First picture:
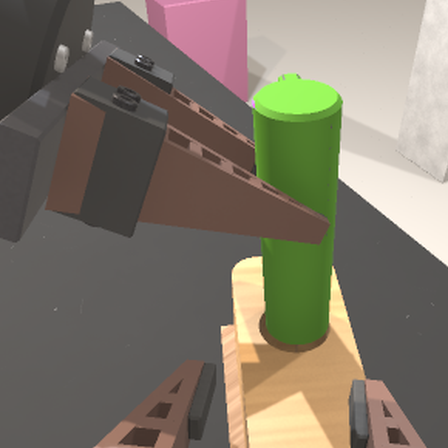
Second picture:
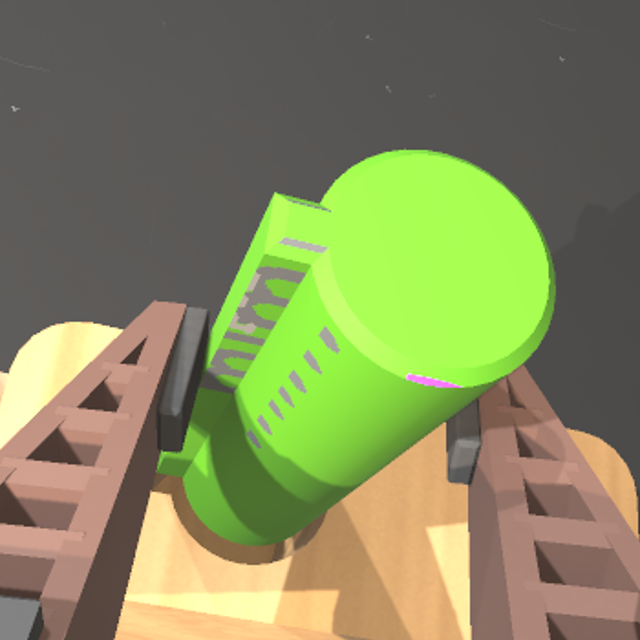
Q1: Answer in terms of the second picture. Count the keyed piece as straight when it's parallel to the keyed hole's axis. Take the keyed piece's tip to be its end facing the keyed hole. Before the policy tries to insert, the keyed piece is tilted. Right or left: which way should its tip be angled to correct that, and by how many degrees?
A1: Left, 2 degrees

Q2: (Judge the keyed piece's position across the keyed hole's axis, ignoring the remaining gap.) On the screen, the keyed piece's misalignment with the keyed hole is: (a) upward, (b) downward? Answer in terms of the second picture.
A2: (a) upward

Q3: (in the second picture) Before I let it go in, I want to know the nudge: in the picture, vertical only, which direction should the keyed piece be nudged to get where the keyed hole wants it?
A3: Down

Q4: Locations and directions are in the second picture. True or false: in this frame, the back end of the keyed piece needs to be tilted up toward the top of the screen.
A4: True

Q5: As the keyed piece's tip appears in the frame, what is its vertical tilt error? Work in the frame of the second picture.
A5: Tip tilted up
